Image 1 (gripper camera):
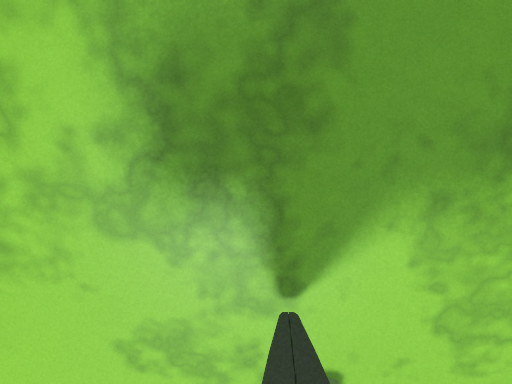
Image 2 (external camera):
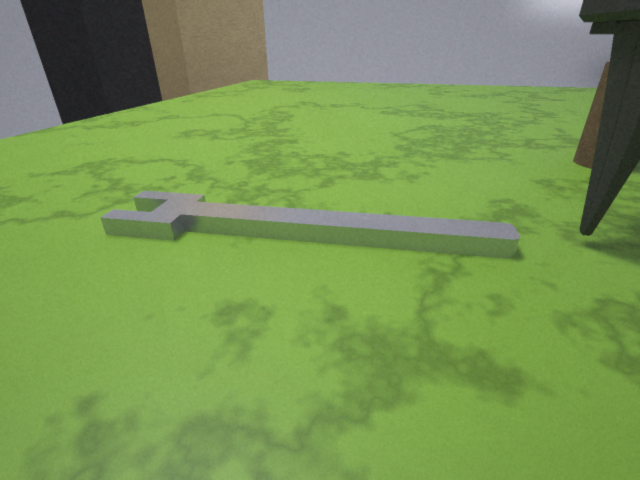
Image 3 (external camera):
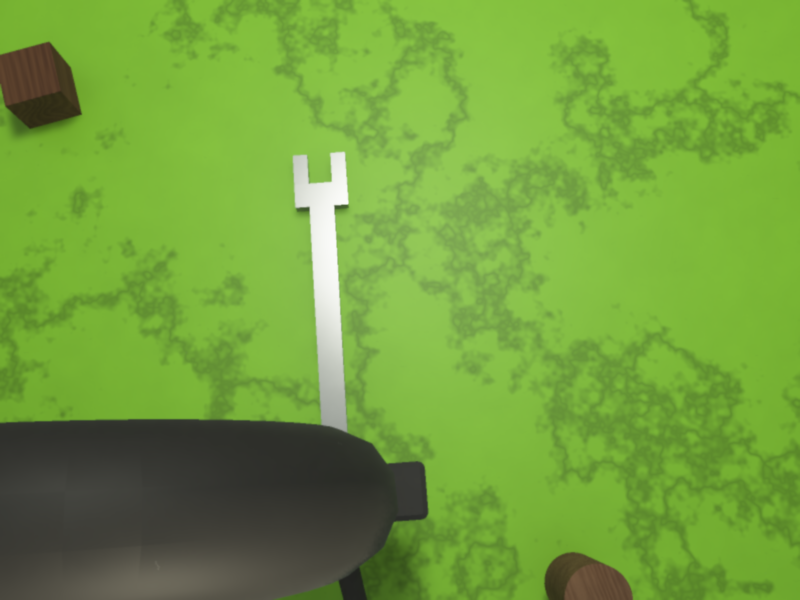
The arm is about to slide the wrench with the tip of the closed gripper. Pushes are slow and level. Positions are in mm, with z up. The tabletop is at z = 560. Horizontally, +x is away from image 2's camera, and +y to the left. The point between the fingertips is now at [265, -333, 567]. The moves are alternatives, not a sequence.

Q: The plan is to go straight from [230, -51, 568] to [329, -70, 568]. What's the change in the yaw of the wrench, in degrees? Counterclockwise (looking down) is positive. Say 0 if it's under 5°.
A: -20

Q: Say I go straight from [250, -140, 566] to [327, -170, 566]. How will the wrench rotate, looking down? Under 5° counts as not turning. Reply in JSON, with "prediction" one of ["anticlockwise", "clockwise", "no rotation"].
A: {"prediction": "clockwise"}

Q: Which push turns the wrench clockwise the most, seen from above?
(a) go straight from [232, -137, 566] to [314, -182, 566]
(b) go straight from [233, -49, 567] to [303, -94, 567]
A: (b)

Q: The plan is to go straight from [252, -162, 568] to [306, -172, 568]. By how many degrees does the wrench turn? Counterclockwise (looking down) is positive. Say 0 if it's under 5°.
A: 18

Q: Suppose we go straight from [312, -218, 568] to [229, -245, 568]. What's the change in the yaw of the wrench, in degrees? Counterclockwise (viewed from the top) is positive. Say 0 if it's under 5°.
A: -18

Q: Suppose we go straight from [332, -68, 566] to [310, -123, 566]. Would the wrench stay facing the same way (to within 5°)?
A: Yes.

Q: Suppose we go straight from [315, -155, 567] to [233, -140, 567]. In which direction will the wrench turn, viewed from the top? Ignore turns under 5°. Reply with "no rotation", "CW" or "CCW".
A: CCW

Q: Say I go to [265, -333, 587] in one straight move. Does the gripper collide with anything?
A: No

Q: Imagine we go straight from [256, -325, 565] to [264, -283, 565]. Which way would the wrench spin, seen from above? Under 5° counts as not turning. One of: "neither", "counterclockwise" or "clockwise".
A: neither

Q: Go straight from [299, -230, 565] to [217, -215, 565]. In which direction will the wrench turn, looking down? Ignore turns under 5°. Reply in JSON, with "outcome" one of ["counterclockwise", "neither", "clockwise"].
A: {"outcome": "clockwise"}

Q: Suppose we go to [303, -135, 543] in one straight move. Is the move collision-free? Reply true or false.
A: false

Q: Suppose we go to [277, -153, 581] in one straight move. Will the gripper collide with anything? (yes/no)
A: yes

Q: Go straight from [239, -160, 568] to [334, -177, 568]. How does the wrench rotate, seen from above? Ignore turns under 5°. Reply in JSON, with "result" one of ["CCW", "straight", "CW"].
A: {"result": "CCW"}

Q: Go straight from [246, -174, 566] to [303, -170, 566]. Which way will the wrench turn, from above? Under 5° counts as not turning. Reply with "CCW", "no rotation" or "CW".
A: CCW
